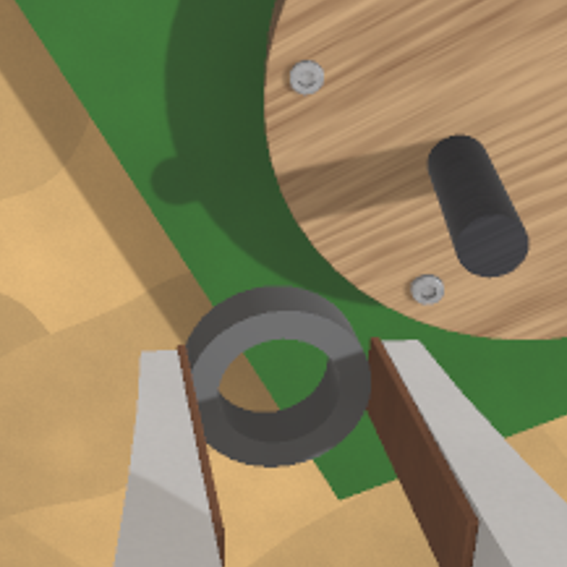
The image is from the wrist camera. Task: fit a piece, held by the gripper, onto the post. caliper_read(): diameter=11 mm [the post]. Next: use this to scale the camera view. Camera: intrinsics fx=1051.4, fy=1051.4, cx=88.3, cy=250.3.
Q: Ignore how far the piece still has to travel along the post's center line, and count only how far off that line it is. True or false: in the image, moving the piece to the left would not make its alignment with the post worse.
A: False
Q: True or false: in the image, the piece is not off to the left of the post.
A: False
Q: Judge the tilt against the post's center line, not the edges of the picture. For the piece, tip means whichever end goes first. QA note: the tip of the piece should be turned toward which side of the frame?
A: Right
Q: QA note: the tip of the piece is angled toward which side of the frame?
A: Left
